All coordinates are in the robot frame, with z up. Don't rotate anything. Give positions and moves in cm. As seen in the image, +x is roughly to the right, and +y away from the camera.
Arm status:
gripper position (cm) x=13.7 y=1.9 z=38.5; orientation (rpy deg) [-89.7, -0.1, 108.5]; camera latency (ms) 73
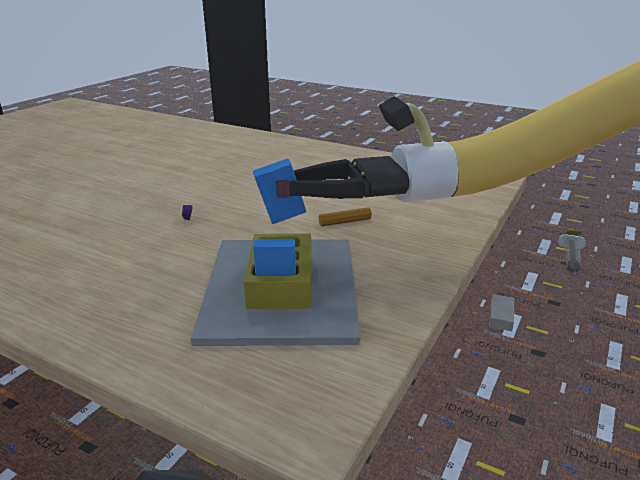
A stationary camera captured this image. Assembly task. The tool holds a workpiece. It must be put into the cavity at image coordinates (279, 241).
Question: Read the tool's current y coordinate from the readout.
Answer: 1.9 cm
